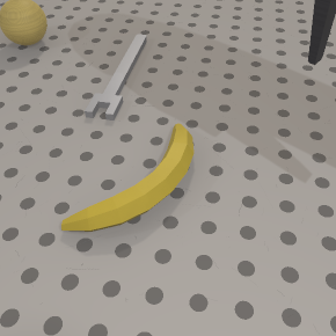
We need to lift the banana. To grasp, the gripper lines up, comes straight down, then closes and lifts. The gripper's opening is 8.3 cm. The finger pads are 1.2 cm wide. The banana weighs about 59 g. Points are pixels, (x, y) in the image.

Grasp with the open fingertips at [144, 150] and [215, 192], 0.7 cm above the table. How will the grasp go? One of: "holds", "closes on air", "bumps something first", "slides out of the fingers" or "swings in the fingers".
holds
